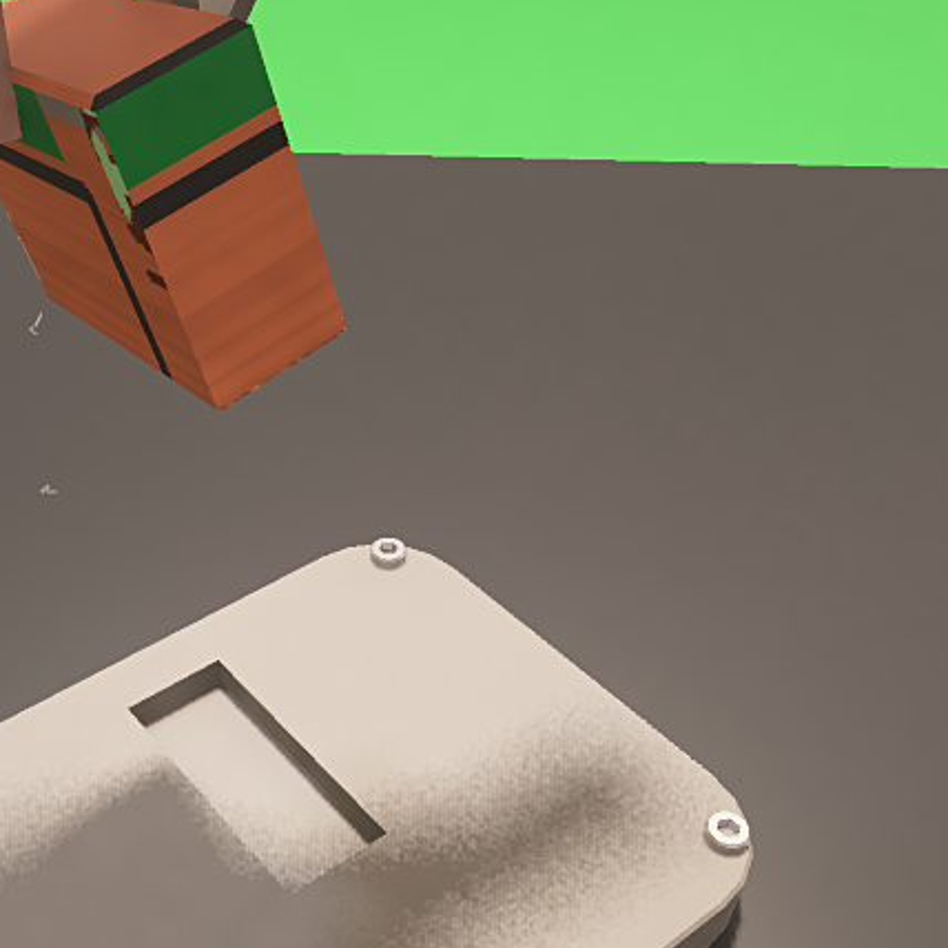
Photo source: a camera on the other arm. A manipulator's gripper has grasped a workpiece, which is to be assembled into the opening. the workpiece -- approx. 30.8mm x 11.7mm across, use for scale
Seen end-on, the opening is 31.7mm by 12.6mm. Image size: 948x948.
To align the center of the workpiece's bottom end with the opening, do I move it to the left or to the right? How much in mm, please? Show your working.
Leading end at (186, 317), opening at (251, 767)
Gap along the axis ≈ 53.7 mm
Pushed straight in, it lands at (228, 743)
Its miss has a component of 20.5 px to the left
Scale that way ≈ 9.04 px/mm
Offset = 20.5 / 9.04 = 2.3 mm
So: 2.3 mm right
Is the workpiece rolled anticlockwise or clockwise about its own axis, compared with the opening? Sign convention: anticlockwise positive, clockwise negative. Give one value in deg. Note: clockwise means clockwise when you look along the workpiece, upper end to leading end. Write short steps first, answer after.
Across its leading end, its midline runs from (133, 350) to (237, 286)
Matched to the opening, that would run from (134, 351) to (236, 285)
So it's rolled about 2° clockwise
So: -2
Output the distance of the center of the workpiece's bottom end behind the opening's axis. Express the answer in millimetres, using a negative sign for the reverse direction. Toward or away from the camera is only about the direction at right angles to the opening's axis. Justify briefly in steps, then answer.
Leading end at (186, 317), opening at (251, 767)
Gap along the axis ≈ 53.7 mm
Pushed straight in, it lands at (228, 743)
Its miss has a component of 26.4 px away from the viewer
Scale that way ≈ 6.98 px/mm
Offset = 26.4 / 6.98 = 3.8 mm
So: 3.8
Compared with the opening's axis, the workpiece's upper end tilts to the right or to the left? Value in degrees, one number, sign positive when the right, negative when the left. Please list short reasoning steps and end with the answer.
Leading end at (186, 317)
20 mm back along its center line: (86, 73)
If it were straight, that would be at (161, 63)
The difference has a component of 76.5 px to the left
At about 14.33 px/mm, that's 76.5 / 14.33 = 5.3 mm
Its upper end leans asin(5.3 / 20) = 15° that way, so its leading end points to the right
So: -15
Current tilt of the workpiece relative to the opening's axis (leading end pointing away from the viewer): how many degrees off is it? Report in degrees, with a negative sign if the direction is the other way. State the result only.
-3
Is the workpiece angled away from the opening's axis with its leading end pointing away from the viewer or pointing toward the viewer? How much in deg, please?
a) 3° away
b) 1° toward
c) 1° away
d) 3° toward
d
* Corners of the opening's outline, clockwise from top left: (127, 708), (218, 659), (387, 833), (289, 895)
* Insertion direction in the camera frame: [0.02, 0.70, 0.72]
